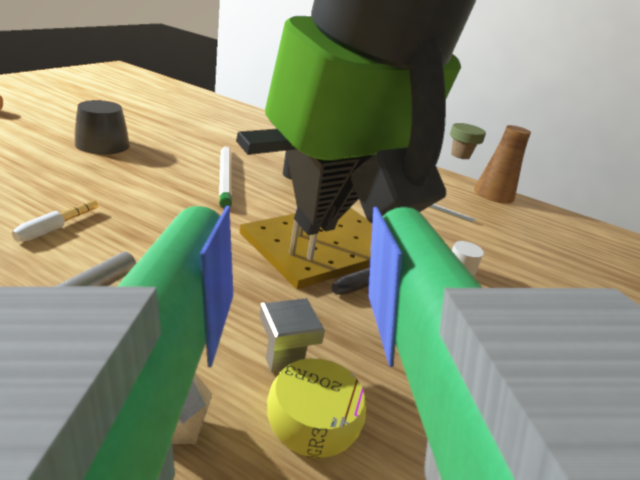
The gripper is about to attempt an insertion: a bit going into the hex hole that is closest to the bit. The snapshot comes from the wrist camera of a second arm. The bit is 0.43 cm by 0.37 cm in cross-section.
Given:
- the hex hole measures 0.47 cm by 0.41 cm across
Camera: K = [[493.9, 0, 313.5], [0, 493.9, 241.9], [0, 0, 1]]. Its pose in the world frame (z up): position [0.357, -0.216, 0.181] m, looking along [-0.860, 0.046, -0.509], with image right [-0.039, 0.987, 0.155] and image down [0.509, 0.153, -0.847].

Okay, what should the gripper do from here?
It's lined up and straight, so slide it straight in.
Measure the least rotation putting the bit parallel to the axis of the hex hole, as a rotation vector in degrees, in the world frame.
[0, 0, 0]
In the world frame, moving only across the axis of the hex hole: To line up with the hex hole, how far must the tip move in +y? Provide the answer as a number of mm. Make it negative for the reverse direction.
0.0
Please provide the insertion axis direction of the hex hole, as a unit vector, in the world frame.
[0.00, 0.00, -1.00]
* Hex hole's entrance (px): [307, 268]
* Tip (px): [309, 258]
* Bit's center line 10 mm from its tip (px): [312, 245]
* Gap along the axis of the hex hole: 7.5 mm
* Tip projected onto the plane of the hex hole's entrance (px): [307, 268]
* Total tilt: 0°
